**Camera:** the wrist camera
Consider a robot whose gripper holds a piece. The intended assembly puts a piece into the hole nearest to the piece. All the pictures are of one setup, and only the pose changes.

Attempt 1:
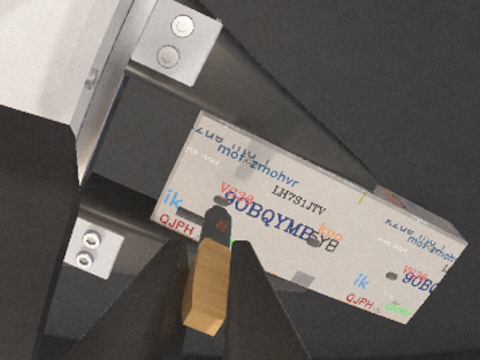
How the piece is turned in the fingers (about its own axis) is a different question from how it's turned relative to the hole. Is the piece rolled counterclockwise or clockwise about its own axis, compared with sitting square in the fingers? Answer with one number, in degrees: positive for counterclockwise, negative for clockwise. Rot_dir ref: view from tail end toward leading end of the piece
-27
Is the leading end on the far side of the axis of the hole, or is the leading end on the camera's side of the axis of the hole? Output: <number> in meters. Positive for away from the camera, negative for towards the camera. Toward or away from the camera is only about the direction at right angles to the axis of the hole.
0.000
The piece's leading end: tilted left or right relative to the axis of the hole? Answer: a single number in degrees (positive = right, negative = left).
0
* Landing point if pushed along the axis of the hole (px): (221, 201)
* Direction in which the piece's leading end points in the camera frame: [-0.02, -0.32, 0.95]

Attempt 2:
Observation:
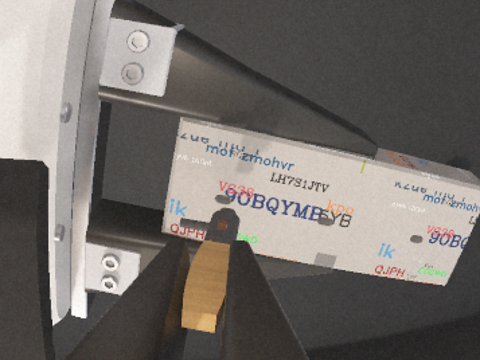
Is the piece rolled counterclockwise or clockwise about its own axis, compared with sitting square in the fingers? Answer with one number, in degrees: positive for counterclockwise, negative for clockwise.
-9
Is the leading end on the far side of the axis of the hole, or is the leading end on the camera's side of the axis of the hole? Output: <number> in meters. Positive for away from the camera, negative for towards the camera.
0.000
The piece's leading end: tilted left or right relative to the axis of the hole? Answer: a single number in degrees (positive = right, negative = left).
2
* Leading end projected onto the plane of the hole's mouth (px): (229, 201)
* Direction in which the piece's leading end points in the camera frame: [0.04, -0.30, 0.95]

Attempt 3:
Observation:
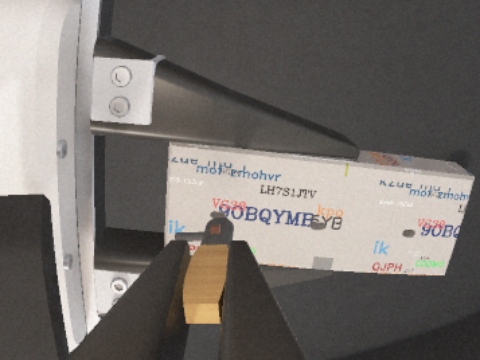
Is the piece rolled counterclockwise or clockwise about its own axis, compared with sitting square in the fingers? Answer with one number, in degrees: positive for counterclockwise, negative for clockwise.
3
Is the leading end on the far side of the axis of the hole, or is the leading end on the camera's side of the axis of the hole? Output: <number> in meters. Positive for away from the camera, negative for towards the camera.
-0.003
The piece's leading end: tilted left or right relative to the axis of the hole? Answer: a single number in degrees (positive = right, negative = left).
1
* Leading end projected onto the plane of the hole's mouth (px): (224, 205)
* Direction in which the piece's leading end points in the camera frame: [-0.01, -0.21, 0.98]

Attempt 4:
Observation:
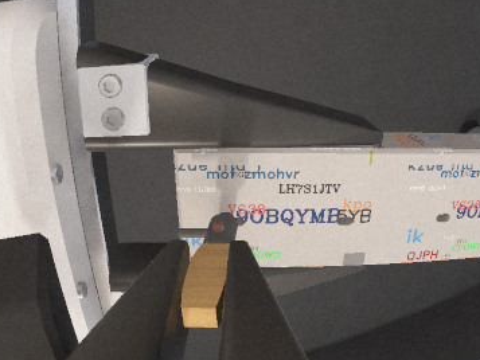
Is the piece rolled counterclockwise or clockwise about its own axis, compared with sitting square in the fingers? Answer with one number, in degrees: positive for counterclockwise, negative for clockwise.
2
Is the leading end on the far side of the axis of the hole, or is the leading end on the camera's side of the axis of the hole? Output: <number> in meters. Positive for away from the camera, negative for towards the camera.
-0.002
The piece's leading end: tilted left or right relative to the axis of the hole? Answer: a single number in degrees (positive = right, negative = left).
3
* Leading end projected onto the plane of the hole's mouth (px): (226, 215)
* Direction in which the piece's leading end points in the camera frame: [0.03, -0.26, 0.97]

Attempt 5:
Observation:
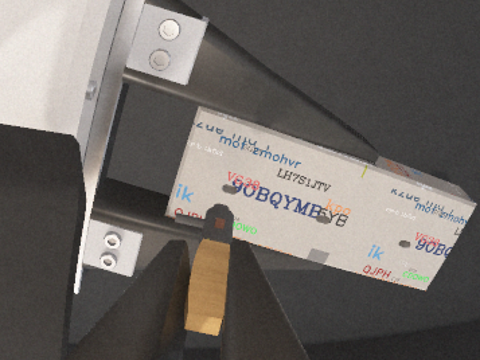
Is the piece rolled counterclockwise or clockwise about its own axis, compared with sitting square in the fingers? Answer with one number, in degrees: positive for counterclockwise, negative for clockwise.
-14
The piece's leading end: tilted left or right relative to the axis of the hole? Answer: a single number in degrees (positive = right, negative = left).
0
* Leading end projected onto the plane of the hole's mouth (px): (224, 189)
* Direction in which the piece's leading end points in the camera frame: [-0.01, -0.34, 0.94]

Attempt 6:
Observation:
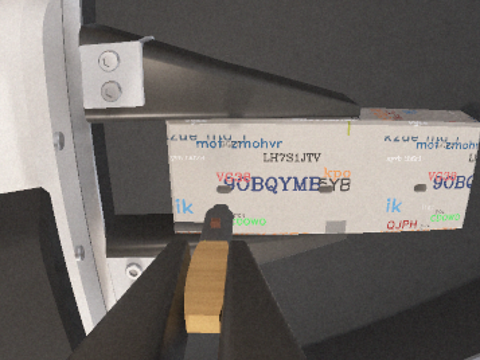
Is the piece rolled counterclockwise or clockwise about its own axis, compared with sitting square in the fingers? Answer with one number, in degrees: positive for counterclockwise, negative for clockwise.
0
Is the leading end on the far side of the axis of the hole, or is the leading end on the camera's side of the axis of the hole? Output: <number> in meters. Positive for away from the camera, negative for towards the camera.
0.000
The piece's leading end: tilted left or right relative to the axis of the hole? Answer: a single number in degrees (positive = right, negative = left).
0
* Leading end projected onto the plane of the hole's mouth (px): (223, 189)
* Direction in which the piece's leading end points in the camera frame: [-0.01, -0.34, 0.94]

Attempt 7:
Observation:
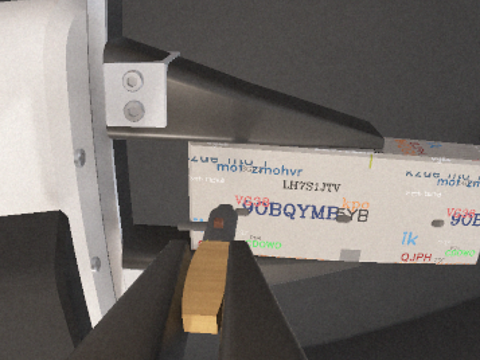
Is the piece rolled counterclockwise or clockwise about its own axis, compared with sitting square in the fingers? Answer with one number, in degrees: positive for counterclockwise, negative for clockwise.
0
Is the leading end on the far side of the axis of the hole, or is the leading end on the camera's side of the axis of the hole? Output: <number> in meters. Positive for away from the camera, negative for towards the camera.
-0.006
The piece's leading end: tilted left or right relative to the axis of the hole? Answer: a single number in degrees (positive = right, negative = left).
-2
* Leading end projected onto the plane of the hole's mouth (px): (230, 191)
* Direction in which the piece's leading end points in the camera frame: [0.03, -0.34, 0.94]

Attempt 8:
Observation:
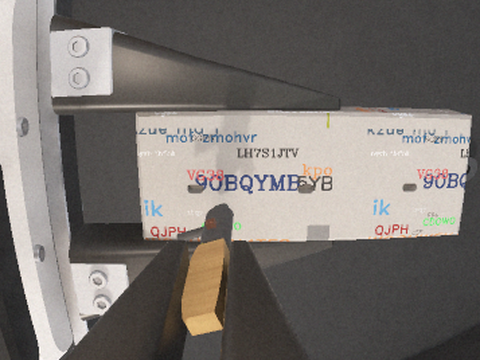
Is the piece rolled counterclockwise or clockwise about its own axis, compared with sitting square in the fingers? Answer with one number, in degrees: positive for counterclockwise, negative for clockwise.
19
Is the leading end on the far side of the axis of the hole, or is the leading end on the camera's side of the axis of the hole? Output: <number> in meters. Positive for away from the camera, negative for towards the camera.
0.002
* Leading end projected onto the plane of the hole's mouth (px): (221, 204)
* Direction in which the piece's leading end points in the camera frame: [-0.01, -0.34, 0.94]
